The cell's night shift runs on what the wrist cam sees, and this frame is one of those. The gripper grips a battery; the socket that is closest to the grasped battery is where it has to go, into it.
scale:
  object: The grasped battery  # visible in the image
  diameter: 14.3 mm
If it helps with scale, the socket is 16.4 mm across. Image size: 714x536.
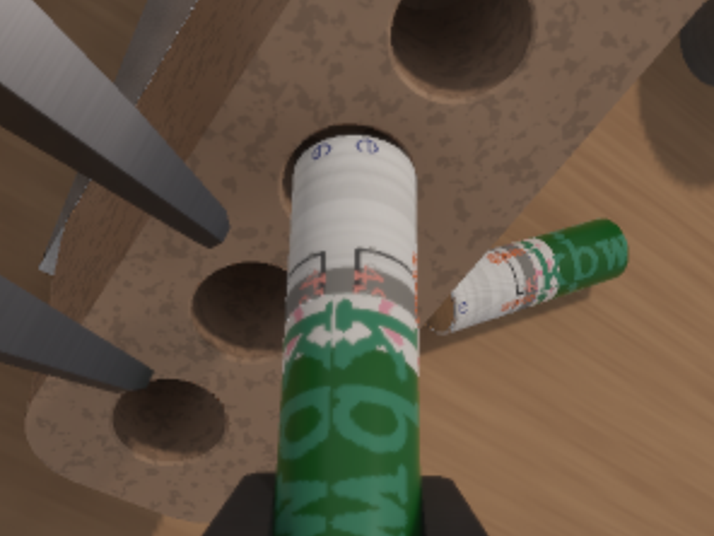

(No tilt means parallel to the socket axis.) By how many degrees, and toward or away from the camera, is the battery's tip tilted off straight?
17 degrees, toward the camera.
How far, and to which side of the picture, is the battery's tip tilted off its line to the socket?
8° to the right
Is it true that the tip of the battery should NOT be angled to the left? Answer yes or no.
no
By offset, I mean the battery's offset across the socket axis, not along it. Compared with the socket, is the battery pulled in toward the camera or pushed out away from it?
Pulled in
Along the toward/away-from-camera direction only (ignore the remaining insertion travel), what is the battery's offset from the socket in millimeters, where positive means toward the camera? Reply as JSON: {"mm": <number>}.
{"mm": 5}
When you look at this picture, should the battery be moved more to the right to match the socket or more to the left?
left
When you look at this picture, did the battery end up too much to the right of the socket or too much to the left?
right
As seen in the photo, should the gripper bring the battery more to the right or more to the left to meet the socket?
It should bring it more to the left.
